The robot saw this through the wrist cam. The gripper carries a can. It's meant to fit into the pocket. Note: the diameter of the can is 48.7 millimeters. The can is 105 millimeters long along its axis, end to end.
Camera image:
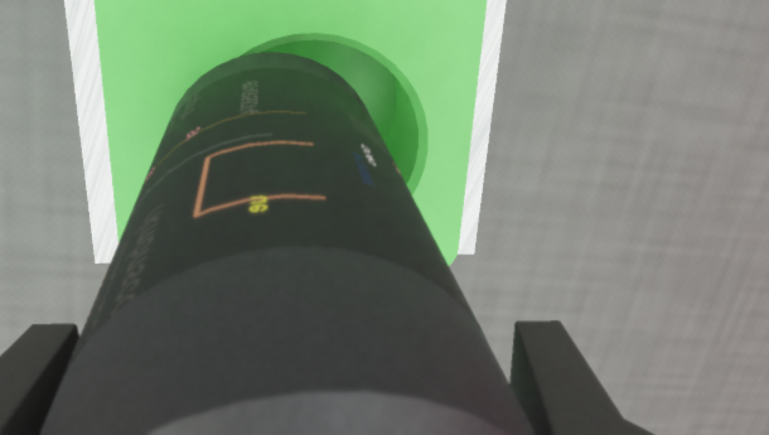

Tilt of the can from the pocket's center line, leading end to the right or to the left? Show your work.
Leading end at [273, 151]
50 mm back along its center line: [279, 267]
If it were straight, that would be at [267, 267]
The difference has a component of 11.9 px to the right
At about 6.29 px/mm, that's 11.9 / 6.29 = 1.9 mm
Its tail end leans asin(1.9 / 50) = 2° that way, so its leading end points to the left
Answer: left
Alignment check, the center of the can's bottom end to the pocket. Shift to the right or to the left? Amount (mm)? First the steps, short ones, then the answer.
Leading end at [273, 151], pocket at [313, 149]
Gap along the axis ≈ 1.0 mm
Pushed straight in, it lands at [273, 149]
Its miss has a component of 40.3 px to the left
Scale that way ≈ 4.21 px/mm
Offset = 40.3 / 4.21 = 9.6 mm
Answer: 9.6 mm right
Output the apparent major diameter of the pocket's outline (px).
219
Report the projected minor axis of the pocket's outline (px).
201
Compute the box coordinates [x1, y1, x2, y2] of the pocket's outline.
[201, 42, 420, 244]
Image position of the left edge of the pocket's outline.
[201, 153]
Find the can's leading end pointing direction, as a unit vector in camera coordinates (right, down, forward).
[-0.17, -0.35, 0.92]
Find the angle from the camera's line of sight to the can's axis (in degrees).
22
